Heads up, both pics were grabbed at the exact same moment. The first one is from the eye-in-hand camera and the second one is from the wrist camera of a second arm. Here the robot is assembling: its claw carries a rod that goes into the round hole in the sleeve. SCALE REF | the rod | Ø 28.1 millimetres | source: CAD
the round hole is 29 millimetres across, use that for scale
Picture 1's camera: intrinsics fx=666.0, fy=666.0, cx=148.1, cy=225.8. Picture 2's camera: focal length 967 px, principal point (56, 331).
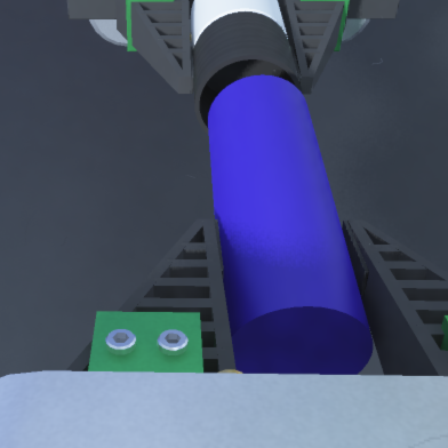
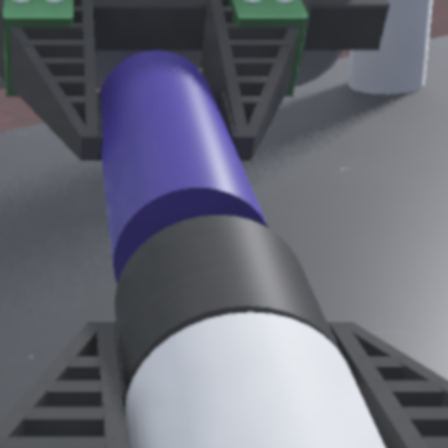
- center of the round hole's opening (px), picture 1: (248, 103)
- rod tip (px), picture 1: (257, 119)
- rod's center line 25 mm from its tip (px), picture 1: (267, 173)
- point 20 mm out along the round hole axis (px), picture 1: (254, 142)
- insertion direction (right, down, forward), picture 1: [0.03, -0.67, 0.74]
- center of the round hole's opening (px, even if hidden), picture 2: (209, 302)
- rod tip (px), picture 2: (193, 261)
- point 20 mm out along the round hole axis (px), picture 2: (195, 248)
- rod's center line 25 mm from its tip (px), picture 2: (177, 202)
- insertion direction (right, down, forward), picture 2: [0.00, 0.53, -0.85]
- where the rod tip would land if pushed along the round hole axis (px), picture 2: (201, 293)
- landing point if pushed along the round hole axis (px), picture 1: (254, 98)
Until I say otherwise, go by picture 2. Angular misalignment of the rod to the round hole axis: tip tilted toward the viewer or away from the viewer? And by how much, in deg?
0°
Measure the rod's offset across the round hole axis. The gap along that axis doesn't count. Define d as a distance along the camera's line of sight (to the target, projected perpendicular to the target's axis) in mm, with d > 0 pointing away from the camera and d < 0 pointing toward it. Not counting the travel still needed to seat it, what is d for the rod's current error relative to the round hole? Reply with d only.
-2.2
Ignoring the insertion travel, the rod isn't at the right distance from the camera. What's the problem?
It's too close to the camera.
